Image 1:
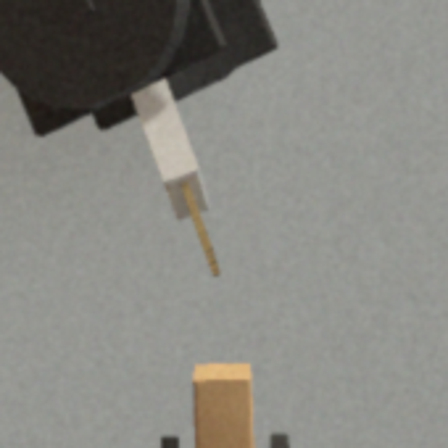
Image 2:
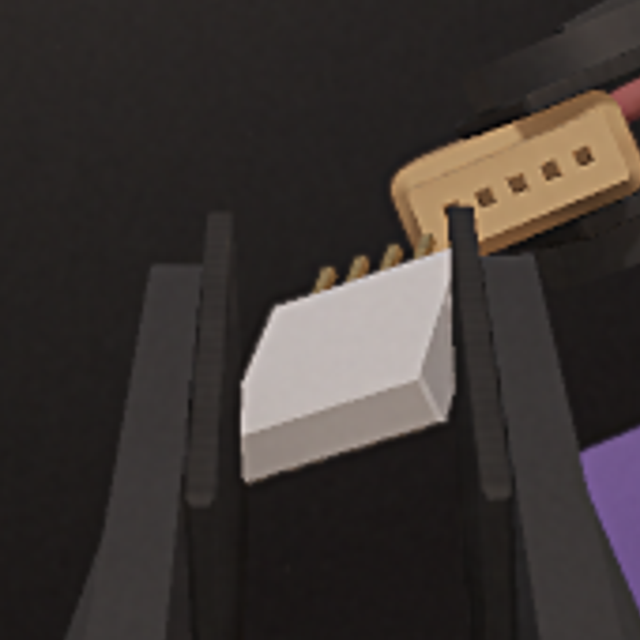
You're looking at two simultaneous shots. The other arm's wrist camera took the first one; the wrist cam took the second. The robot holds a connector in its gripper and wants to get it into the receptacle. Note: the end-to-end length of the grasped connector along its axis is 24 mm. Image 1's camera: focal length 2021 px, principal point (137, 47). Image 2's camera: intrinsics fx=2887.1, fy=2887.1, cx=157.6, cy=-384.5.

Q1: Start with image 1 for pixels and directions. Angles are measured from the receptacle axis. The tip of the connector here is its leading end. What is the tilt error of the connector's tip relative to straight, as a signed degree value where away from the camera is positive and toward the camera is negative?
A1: -17°
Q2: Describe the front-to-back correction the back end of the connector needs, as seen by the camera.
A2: Leaning toward the camera
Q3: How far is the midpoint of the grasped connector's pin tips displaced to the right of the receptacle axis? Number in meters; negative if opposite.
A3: -0.0005
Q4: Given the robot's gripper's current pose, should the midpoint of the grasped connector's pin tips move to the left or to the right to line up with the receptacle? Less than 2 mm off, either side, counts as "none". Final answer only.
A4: none
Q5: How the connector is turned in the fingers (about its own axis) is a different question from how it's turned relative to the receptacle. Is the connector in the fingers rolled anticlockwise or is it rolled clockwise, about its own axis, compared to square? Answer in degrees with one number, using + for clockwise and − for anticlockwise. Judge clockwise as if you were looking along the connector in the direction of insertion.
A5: -23
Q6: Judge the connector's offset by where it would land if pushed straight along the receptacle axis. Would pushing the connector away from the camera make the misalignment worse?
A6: Yes
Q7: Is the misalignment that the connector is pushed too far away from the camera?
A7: Yes
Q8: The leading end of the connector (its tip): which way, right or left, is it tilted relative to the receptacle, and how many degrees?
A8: Right, 18°
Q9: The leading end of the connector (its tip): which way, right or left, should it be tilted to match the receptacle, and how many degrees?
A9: Left, 18°
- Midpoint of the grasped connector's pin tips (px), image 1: (213, 262)
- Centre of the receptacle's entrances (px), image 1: (222, 371)
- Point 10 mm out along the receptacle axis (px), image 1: (218, 260)
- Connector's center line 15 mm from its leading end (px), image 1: (160, 122)
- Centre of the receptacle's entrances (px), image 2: (518, 185)
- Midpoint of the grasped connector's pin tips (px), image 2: (395, 250)
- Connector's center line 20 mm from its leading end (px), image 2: (342, 396)
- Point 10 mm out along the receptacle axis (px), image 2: (518, 190)
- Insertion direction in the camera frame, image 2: [0.12, 0.16, 0.98]
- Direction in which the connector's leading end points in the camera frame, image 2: [0.24, -0.25, 0.94]
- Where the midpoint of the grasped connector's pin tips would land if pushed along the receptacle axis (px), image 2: (400, 243)
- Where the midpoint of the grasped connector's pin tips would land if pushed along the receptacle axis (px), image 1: (216, 362)
